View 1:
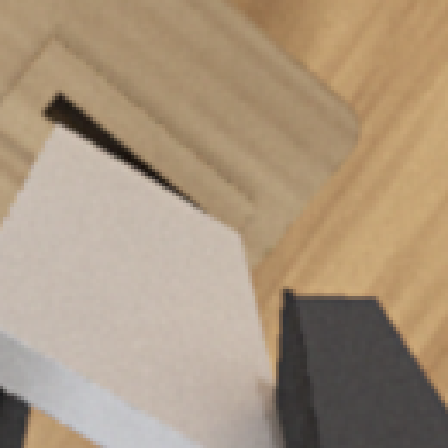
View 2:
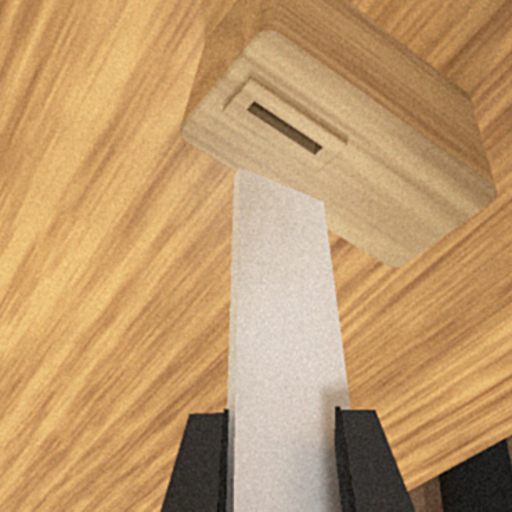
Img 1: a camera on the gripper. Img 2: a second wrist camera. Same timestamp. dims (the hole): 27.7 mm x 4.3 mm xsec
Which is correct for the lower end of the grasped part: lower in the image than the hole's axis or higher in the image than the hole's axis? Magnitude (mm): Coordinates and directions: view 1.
0 mm
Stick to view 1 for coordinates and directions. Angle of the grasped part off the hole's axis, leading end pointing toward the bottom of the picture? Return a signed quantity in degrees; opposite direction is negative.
-2
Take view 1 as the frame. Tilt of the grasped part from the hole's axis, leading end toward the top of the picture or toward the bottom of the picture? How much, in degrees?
Up, 2°
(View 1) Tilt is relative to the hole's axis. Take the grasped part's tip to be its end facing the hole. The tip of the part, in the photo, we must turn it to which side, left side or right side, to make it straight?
left
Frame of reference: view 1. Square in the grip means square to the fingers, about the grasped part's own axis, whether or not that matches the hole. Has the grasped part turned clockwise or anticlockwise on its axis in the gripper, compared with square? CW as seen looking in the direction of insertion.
Clockwise
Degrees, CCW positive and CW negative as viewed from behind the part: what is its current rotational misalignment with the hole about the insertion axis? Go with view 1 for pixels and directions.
8°
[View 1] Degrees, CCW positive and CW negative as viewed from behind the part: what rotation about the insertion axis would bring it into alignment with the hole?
-8°
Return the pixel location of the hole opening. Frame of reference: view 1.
[124, 163]
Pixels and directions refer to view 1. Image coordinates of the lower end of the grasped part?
[141, 191]
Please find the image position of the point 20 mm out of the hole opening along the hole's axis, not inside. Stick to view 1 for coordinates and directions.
[135, 181]
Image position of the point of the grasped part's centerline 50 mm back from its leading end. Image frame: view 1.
[134, 274]
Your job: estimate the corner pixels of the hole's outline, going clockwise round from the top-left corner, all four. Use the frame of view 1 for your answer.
[59, 90], [206, 211], [187, 234], [40, 114]
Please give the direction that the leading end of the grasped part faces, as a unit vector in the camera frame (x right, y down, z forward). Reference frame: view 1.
[0.03, -0.27, 0.96]
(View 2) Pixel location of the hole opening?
[285, 128]
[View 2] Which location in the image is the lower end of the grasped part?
[279, 188]
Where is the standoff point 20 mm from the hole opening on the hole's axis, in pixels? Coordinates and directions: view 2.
[281, 168]
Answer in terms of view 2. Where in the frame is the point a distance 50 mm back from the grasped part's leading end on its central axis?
[286, 328]
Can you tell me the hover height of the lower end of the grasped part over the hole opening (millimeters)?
29 mm
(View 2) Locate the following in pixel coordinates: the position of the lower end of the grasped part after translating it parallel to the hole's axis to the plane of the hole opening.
[284, 128]
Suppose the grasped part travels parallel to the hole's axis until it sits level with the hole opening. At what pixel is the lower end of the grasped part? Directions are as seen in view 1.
[125, 164]
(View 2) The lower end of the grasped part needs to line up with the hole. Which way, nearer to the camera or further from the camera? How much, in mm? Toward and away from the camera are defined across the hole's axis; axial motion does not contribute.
0 mm
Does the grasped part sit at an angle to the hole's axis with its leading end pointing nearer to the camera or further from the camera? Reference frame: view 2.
Further
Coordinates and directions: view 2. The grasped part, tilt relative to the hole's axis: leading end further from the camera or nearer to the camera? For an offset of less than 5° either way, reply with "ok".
ok
